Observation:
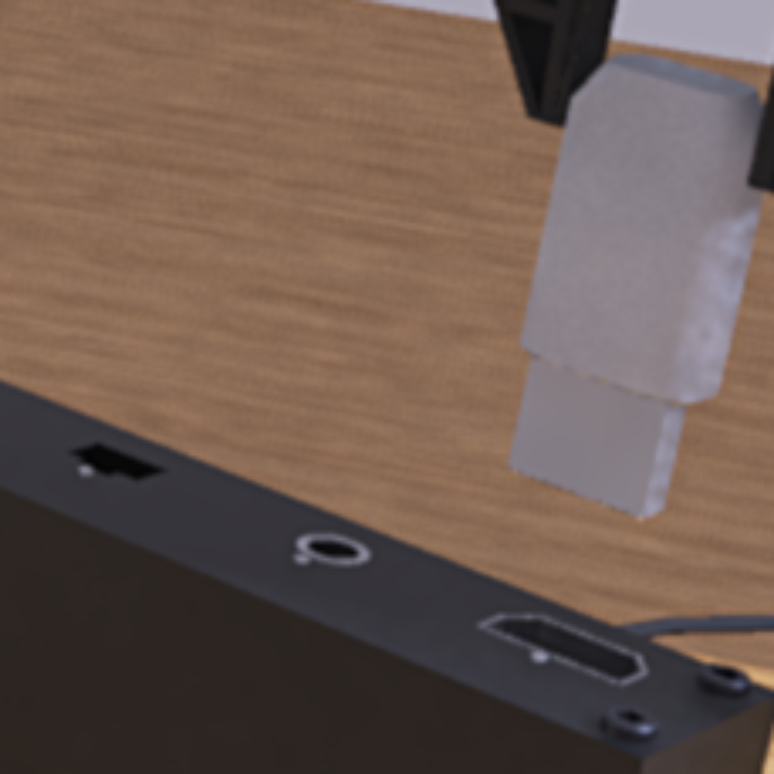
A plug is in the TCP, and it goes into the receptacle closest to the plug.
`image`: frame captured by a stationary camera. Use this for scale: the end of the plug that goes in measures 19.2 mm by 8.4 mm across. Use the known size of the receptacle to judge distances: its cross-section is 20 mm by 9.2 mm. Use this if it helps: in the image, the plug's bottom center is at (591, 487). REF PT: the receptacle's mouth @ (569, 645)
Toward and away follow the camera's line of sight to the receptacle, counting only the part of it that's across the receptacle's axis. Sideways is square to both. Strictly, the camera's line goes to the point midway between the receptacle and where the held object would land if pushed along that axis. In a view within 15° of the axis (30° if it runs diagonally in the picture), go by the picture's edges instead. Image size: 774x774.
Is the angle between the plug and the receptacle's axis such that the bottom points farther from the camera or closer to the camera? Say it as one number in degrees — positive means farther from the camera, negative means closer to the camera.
0

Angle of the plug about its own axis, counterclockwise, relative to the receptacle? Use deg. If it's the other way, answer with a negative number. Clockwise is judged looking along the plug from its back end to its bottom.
0

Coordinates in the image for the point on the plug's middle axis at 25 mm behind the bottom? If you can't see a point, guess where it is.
(632, 303)

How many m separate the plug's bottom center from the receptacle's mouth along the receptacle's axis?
0.0216 m

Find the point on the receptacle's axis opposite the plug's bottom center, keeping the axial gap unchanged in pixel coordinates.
(603, 491)

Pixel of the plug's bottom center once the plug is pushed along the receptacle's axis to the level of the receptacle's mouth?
(557, 641)
